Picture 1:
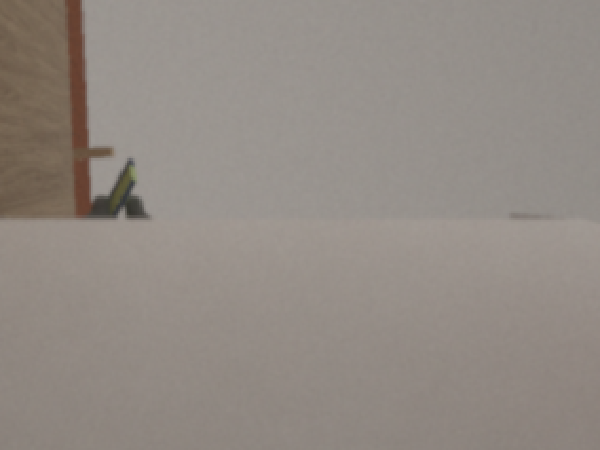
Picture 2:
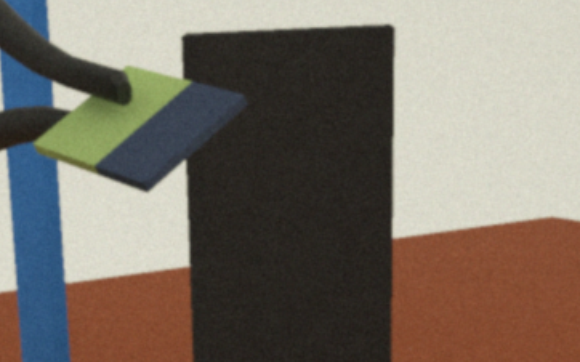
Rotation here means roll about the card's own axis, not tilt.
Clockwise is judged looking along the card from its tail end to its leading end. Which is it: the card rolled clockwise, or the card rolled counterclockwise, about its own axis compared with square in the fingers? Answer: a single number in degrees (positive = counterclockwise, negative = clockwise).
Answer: -27
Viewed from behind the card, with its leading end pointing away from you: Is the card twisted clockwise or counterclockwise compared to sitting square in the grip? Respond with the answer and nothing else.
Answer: clockwise
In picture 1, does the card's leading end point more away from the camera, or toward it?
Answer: away
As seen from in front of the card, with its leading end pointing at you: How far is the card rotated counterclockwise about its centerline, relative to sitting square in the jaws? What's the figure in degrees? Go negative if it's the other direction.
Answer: +27
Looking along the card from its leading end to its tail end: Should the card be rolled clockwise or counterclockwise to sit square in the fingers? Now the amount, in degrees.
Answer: clockwise, 27 deg
